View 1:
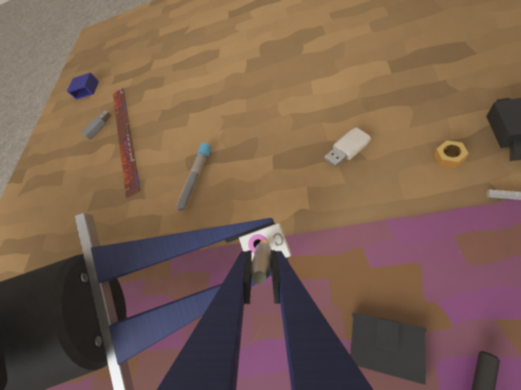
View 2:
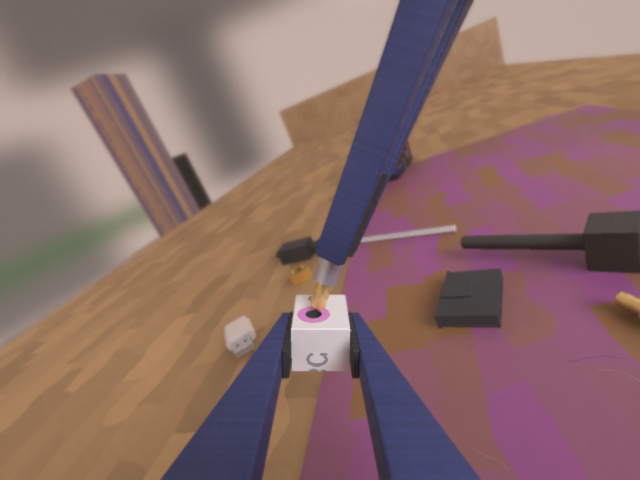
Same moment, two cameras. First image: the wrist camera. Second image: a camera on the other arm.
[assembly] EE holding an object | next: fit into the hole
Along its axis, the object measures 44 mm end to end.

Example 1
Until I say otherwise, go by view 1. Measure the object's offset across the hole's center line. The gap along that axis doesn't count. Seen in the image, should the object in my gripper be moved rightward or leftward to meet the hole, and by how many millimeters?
Leftward, 3.7 mm

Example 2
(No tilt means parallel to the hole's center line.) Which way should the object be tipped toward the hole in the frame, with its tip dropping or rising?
dropping

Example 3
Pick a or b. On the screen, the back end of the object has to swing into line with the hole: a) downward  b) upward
b

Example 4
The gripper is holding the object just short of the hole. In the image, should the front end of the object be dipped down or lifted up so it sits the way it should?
down

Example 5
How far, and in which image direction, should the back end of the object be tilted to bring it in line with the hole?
4° to the left

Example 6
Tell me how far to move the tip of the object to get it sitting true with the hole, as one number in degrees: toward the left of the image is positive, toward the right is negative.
-4°
